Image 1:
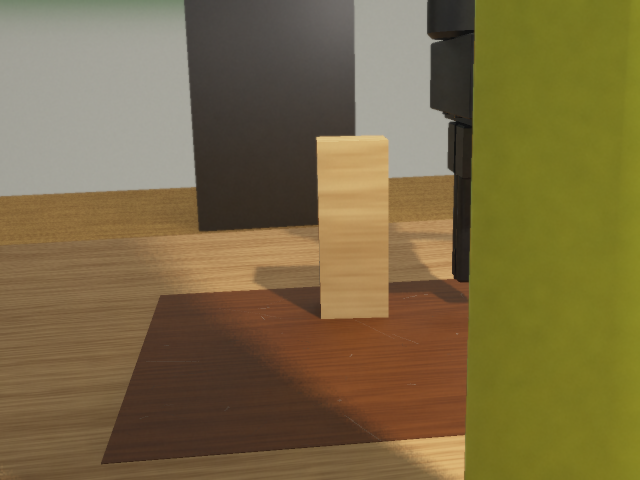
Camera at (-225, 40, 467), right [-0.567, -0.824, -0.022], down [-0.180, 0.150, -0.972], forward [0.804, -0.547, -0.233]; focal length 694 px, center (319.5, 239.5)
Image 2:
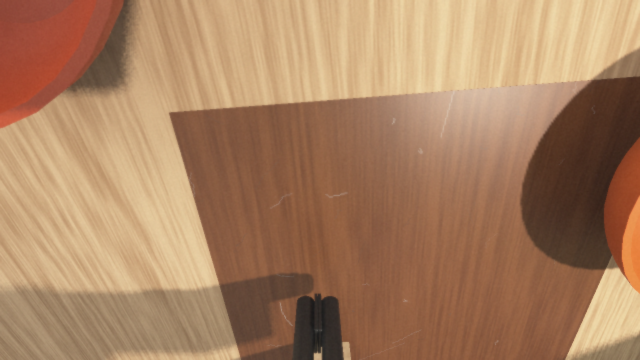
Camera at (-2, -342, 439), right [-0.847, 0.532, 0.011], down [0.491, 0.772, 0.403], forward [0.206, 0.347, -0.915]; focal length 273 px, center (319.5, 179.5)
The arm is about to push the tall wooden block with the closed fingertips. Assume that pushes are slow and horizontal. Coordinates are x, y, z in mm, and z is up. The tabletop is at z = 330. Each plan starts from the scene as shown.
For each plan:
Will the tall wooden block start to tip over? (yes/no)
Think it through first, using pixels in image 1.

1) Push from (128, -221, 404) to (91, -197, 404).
Center of mass: (352, 226)
Path: (345, 173) to (349, 184)
The push is 74 mm up, and the edge of the base is 15 mm past the center of mass.
Tipping takes table friction over about 0.2, and most tables have more.
Answer: yes

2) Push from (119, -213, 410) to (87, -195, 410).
Center of mass: (352, 226)
Path: (343, 168) to (351, 176)
The push is 80 mm up, and the edge of the base is 15 mm past the center of mass.
Tipping takes table friction over about 0.2, and most tables have more.
Answer: yes
